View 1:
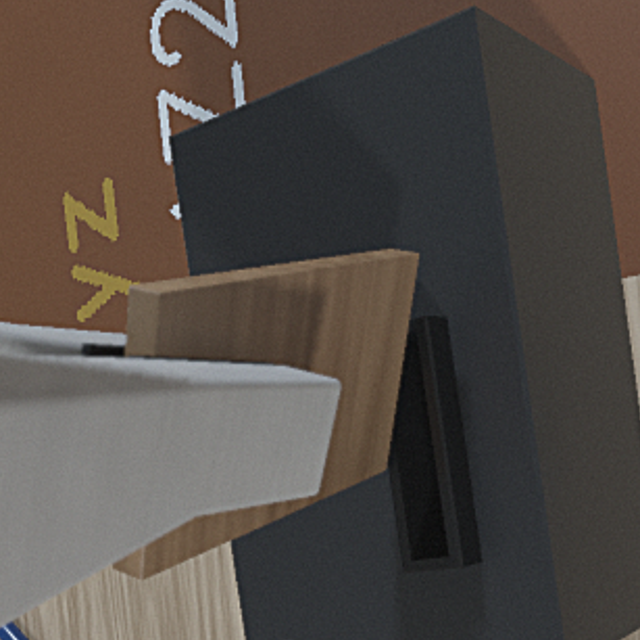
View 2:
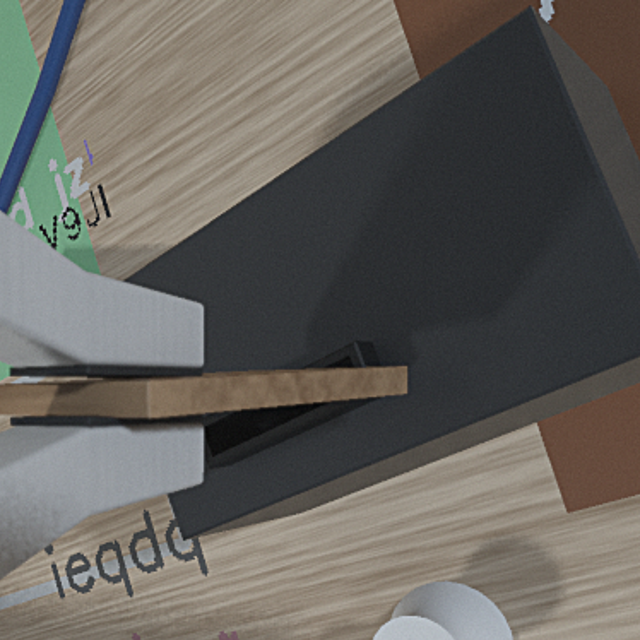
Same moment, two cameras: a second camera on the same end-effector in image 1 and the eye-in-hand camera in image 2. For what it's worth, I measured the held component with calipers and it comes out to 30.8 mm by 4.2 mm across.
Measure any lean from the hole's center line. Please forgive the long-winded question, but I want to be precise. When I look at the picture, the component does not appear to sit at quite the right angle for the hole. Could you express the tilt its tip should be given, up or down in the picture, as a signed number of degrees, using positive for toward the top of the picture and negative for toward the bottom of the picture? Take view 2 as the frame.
-2°
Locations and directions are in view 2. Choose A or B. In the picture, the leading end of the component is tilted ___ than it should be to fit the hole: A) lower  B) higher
B
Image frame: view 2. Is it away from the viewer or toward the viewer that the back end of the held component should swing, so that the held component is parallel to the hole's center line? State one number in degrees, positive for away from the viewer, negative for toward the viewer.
-8
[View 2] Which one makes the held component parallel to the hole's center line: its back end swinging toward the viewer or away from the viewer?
Toward
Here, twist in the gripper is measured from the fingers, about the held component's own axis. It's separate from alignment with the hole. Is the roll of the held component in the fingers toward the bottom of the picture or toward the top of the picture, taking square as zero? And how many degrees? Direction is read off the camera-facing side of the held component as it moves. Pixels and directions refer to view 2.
0°
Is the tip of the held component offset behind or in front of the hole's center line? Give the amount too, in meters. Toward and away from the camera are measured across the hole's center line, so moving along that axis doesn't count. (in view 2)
In front, 0.0114 m
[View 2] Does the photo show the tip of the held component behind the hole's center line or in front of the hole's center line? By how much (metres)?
In front, 0.0114 m
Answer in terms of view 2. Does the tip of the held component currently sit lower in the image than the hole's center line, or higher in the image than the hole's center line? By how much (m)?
Higher, 0.0045 m
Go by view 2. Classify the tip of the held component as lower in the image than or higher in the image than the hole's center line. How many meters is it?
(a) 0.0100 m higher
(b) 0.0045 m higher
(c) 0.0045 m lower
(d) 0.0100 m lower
b
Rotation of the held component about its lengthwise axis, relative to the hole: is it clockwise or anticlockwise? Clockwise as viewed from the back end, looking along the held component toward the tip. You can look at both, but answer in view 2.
Clockwise
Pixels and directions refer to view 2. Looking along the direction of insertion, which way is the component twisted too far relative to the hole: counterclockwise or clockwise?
clockwise
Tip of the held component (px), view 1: x=389, y=362
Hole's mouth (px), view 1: x=414, y=447
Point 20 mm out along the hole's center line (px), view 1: x=344, y=455
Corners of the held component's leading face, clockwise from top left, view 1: x=392, y=248, x=420, y=253, x=386, y=469, x=361, y=462
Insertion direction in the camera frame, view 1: [0.62, -0.13, 0.78]
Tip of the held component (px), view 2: x=324, y=381
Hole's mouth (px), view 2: x=276, y=409
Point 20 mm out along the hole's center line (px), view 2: x=215, y=412
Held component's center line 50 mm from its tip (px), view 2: x=104, y=396
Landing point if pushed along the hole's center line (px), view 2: x=335, y=381
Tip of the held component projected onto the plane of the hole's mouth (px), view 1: x=402, y=362
